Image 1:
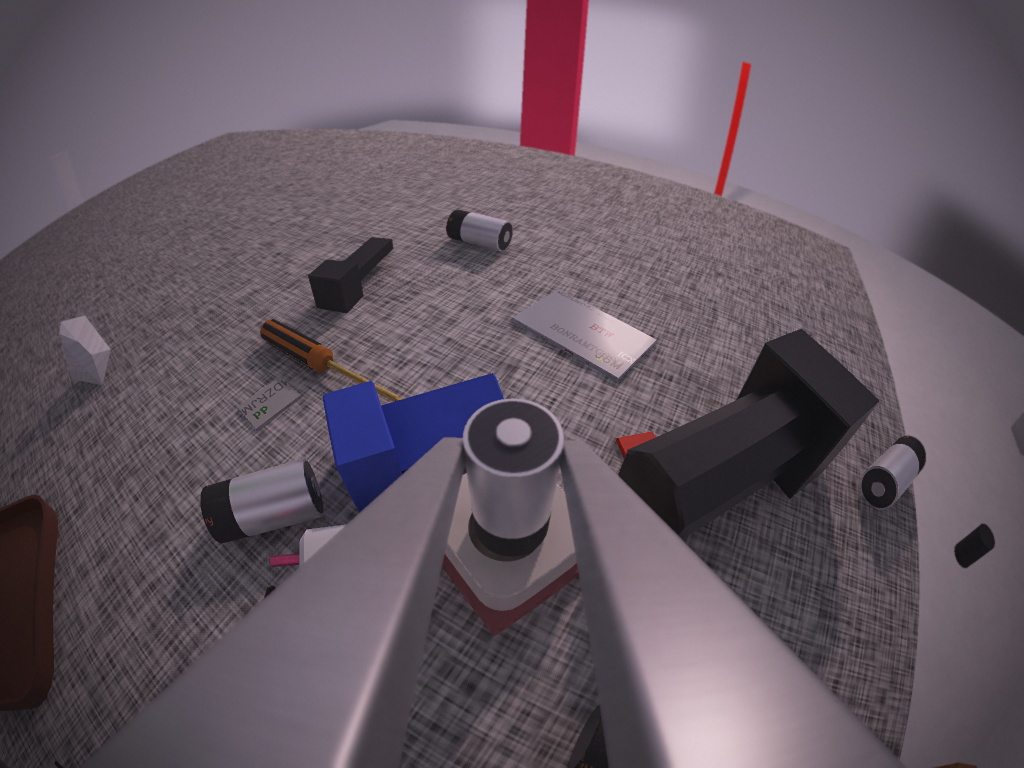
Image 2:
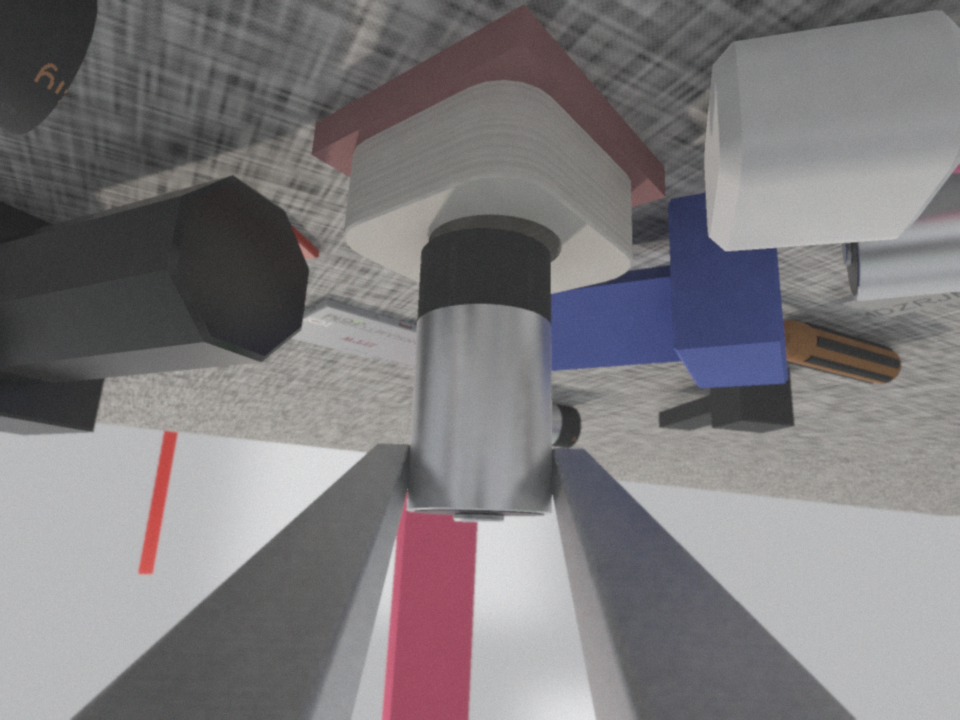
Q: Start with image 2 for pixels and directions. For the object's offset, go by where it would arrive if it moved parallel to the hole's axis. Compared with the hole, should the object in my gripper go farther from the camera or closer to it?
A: It should go closer to the camera.
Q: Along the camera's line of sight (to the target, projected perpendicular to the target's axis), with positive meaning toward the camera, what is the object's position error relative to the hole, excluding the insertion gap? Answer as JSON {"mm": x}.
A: {"mm": -1}
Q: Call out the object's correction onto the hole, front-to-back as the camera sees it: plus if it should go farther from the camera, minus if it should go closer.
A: -1 mm
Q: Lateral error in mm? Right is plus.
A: -2 mm
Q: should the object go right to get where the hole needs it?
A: yes
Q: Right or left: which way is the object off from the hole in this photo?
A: It's off to the left.
